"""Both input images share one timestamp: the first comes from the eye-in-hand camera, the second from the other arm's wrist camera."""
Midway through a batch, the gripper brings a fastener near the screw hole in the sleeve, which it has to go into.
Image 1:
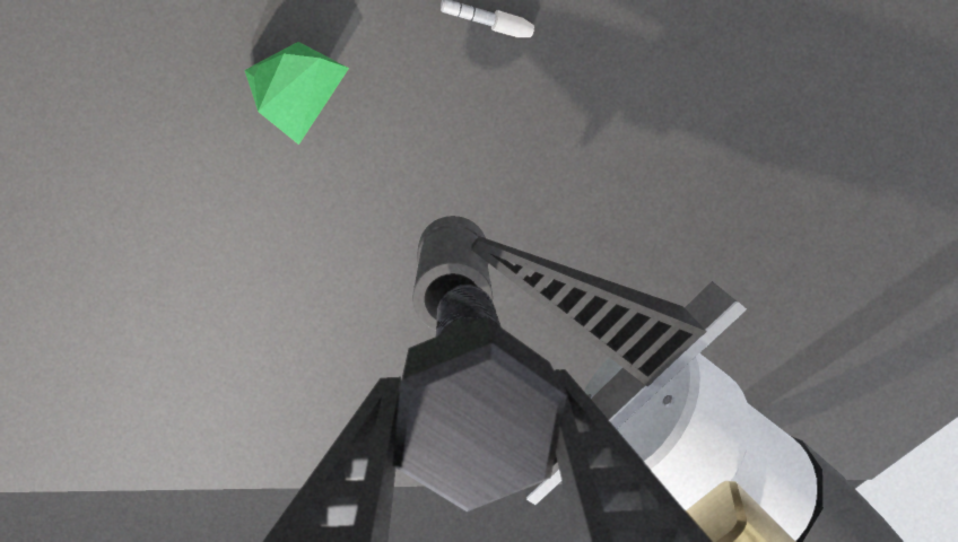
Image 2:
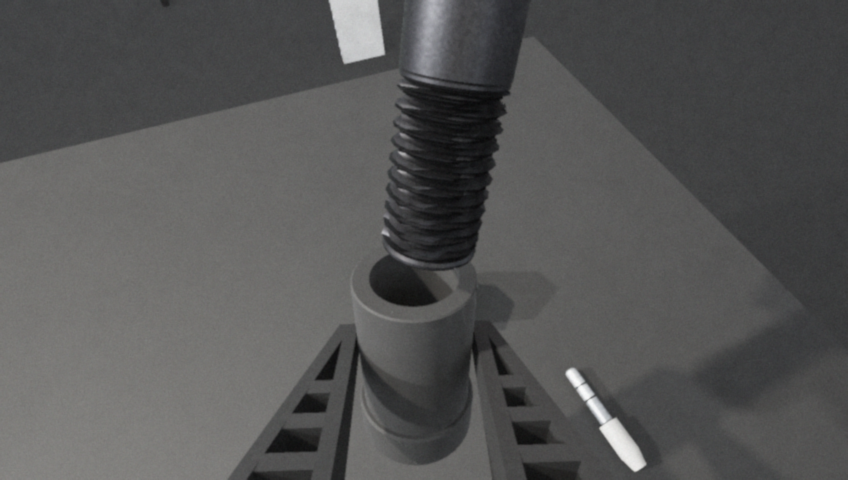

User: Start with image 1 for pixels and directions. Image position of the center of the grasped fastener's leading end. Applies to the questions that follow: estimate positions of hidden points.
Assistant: (466, 312)
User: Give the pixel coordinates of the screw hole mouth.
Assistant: (452, 299)
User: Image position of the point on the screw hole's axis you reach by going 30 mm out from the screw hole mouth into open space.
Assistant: (452, 343)
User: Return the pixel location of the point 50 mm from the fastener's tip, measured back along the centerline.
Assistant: (473, 378)
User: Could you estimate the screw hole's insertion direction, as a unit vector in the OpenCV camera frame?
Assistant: [-0.04, -0.39, 0.92]
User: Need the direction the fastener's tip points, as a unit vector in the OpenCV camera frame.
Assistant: [-0.05, -0.23, 0.97]
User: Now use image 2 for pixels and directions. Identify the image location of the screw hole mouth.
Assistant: (414, 275)
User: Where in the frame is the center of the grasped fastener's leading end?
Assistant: (428, 246)
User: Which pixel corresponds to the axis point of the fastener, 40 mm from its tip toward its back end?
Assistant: (461, 34)
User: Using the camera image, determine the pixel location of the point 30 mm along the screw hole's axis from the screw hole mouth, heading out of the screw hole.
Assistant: (411, 151)
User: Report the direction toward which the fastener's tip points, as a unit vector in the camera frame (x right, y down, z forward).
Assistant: [-0.13, 0.87, 0.48]
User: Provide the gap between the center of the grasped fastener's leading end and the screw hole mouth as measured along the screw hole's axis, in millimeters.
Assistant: 10.4 mm
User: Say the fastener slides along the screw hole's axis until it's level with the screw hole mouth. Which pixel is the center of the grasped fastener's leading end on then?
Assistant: (428, 284)
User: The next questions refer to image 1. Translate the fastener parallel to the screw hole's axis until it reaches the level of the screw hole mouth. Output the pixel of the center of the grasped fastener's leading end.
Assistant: (465, 298)
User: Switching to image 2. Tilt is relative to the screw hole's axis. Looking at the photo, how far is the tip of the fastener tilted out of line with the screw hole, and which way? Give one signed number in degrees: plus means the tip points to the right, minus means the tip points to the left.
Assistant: -7.8°
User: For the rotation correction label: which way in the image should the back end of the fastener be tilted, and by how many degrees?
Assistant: Left, 7.8°
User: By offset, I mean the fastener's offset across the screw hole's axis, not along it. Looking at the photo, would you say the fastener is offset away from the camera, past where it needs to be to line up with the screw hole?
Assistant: No
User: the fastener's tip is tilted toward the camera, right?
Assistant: yes
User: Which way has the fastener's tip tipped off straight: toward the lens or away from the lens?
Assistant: Toward the lens, by 5.6°.
